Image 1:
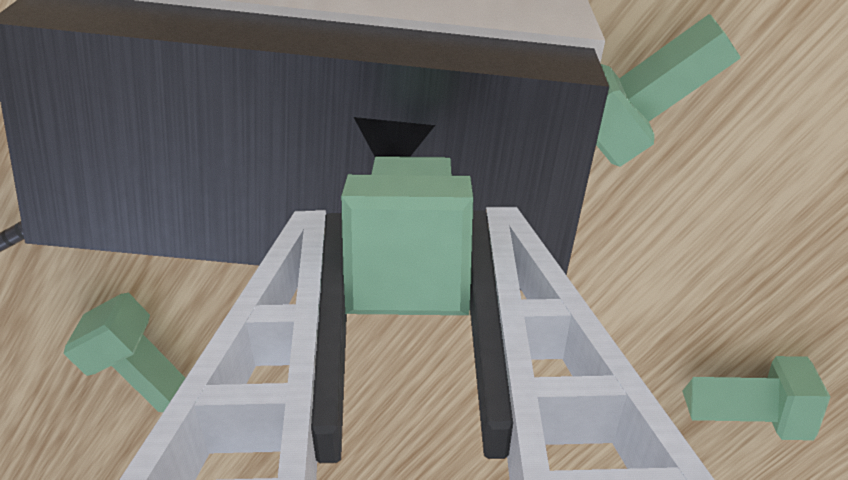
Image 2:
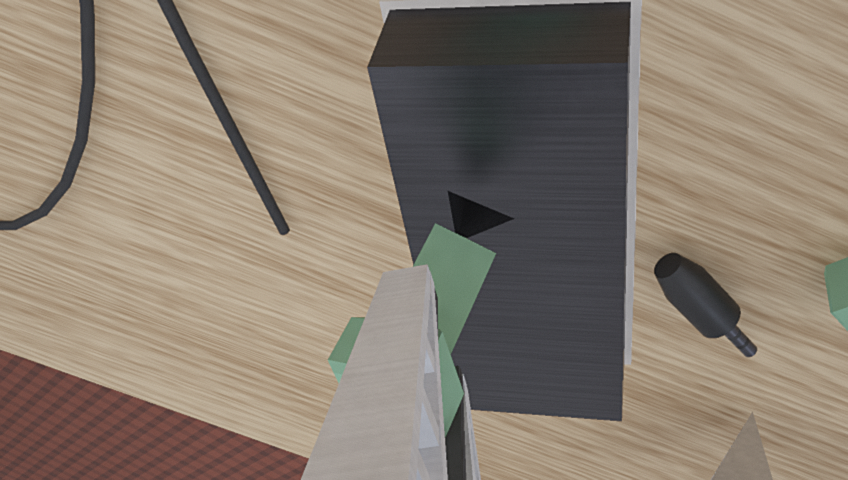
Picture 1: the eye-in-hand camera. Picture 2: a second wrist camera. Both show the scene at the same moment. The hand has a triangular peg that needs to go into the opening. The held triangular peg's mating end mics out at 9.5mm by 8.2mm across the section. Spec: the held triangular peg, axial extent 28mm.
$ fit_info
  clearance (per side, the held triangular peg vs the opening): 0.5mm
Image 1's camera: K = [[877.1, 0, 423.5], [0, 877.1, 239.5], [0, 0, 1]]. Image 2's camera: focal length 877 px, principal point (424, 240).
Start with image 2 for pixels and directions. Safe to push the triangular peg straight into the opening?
Not yet. Swing the triangular peg's rear end 11° to the right and 3° toward the viewer, pivoting on its leading end. Turn it 5° clockwise, as seen from its rear end. Shift the triangular peg 0.8 mm to the right and 3.0 mm away from the viewer. Then push it straight in.
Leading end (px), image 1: (412, 177)
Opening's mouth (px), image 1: (392, 142)
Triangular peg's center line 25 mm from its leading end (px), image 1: (407, 251)
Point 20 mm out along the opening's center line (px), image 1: (383, 218)
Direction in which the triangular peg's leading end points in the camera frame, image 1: [0.01, -0.37, 0.93]
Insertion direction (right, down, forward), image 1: [0.02, -0.54, 0.84]
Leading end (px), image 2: (460, 248)
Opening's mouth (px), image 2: (472, 217)
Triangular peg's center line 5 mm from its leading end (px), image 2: (448, 273)
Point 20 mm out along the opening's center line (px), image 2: (451, 319)
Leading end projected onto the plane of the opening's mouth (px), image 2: (470, 202)
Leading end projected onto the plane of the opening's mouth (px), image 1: (415, 144)
